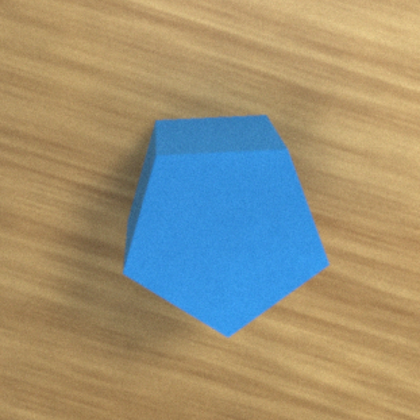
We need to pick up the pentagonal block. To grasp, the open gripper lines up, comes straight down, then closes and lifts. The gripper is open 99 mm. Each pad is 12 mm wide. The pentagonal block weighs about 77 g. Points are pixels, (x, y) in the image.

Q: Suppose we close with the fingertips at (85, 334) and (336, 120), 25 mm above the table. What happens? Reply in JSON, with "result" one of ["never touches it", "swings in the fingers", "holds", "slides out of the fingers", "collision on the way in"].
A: {"result": "holds"}
